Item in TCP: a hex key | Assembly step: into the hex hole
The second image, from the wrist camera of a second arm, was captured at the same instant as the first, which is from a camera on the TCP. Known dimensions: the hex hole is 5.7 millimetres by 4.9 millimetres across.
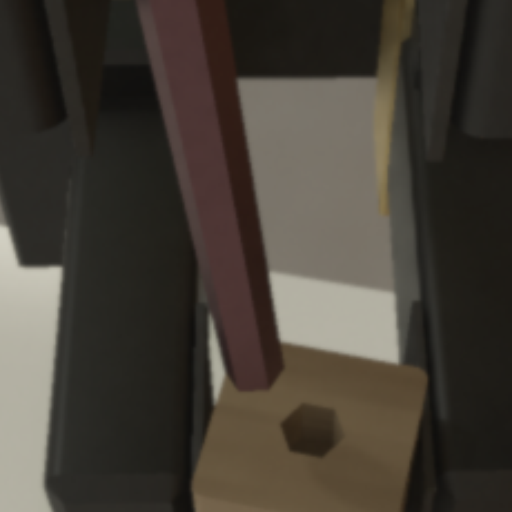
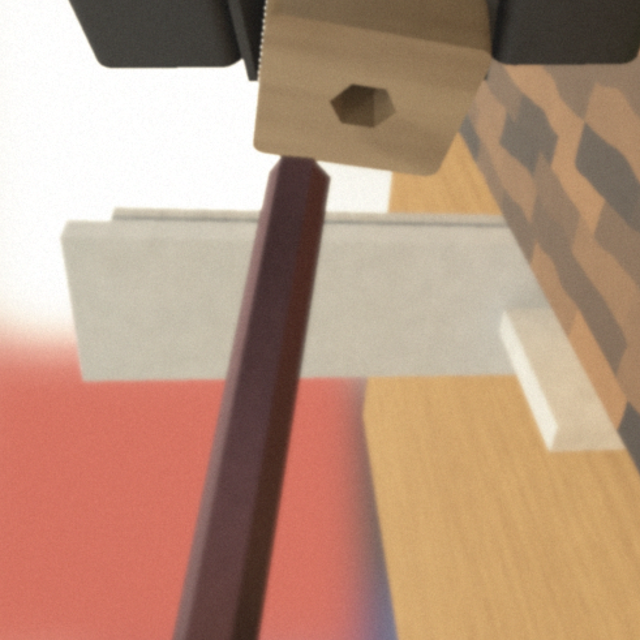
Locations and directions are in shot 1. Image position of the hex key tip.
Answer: x=254, y=371
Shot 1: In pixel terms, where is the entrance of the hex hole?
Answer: x=312, y=430
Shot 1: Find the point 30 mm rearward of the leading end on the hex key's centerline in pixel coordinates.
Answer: x=196, y=82
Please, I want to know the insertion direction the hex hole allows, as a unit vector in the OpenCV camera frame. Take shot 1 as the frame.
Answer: [0.00, 0.46, 0.89]
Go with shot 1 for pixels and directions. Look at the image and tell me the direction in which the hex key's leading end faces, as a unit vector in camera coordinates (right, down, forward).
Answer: [0.09, 0.47, 0.88]
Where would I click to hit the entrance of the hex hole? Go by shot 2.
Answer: x=363, y=106
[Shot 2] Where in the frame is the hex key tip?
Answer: x=300, y=171
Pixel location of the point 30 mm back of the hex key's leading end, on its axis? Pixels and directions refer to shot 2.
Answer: x=224, y=587
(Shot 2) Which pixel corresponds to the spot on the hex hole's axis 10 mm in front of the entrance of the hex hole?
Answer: x=361, y=208
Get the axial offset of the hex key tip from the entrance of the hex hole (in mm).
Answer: 7 mm
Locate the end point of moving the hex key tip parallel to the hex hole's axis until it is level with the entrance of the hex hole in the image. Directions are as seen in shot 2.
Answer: x=305, y=97
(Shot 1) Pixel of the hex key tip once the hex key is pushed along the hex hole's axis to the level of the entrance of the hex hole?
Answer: x=256, y=419
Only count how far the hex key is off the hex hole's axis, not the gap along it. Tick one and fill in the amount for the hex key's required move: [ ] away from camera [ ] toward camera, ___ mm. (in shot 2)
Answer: Away from camera, 1 mm
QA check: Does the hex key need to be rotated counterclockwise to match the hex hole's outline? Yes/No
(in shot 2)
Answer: No
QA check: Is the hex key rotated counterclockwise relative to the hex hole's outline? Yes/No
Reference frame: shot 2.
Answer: Yes
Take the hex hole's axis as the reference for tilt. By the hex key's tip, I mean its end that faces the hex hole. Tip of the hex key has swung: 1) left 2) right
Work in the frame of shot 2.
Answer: 2
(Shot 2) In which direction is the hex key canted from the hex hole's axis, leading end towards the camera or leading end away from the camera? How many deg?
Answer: away, 1°
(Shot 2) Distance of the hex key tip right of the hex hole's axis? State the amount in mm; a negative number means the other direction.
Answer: -5
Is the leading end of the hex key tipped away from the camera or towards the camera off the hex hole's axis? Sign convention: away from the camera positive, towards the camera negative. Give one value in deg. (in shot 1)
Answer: -1
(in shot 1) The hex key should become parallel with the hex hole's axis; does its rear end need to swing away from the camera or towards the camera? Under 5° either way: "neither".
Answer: neither
